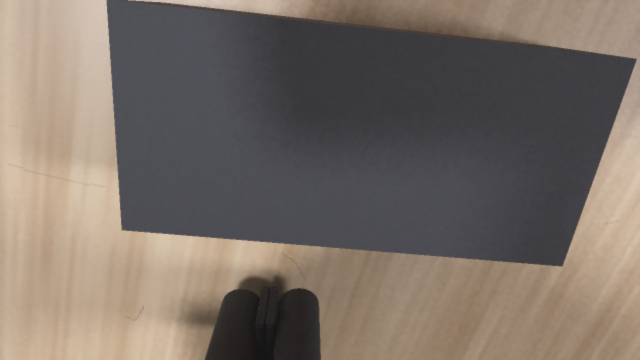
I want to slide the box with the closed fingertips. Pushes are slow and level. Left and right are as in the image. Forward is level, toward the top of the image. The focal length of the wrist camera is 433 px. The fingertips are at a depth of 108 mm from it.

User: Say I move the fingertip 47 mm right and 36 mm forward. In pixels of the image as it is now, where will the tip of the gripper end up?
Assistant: [476, 178]

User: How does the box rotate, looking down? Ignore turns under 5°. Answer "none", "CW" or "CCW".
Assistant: CCW
